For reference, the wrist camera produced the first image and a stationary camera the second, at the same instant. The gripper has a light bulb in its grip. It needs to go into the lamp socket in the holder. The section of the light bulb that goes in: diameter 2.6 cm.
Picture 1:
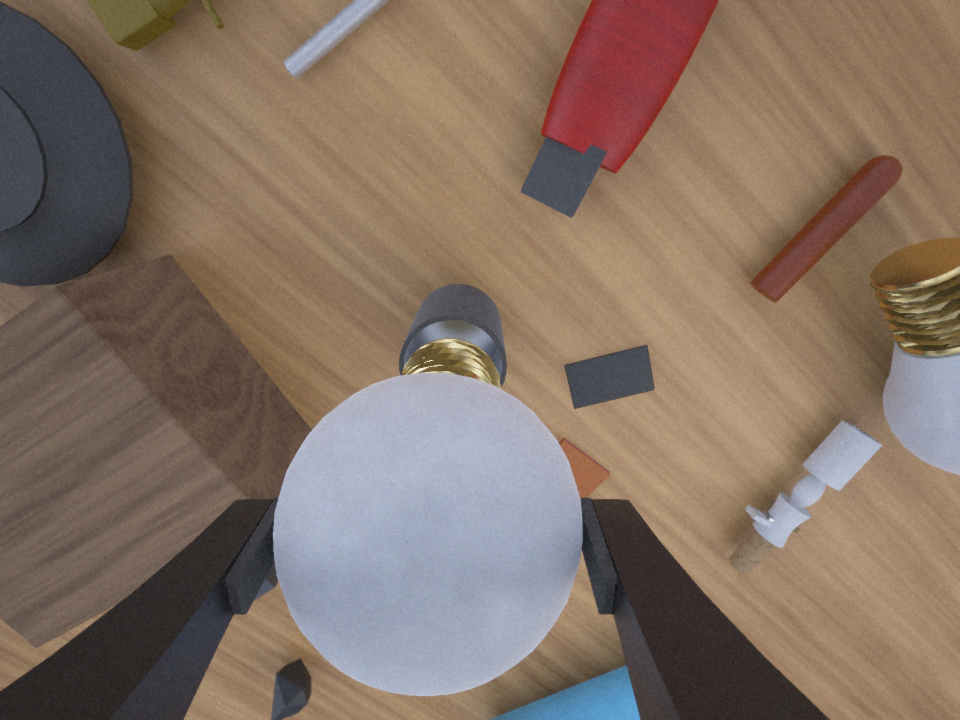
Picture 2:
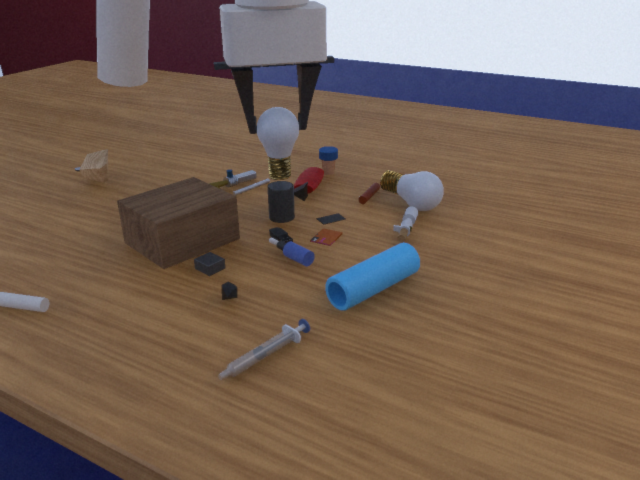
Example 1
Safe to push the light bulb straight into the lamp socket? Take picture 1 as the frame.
Yes. It's lined up and straight, so slide it straight in.
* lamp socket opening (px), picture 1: (452, 367)
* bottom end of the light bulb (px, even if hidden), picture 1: (450, 383)
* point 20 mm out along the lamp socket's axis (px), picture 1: (448, 397)
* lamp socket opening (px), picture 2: (280, 185)
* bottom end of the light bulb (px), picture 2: (280, 176)
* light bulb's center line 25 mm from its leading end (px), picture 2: (279, 155)
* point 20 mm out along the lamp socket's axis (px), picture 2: (279, 169)
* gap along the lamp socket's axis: 11.3 mm
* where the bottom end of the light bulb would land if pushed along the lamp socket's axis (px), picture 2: (280, 185)
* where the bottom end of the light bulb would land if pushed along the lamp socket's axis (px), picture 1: (452, 367)
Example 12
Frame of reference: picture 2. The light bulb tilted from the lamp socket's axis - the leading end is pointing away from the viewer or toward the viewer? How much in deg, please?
0°
